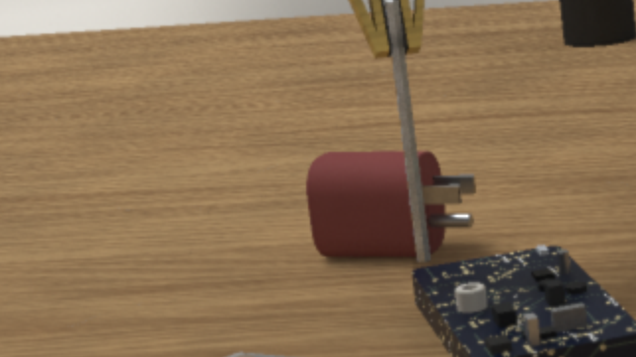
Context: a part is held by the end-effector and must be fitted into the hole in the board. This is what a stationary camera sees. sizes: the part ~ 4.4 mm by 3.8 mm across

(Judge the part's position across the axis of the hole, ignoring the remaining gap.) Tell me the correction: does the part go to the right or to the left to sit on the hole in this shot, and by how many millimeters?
To the right, 12.5 millimeters
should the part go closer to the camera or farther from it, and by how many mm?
closer to the camera, 28.0 mm
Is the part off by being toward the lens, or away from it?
Away from the lens, 28.0 mm.
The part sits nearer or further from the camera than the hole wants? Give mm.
Further, 28.0 mm.
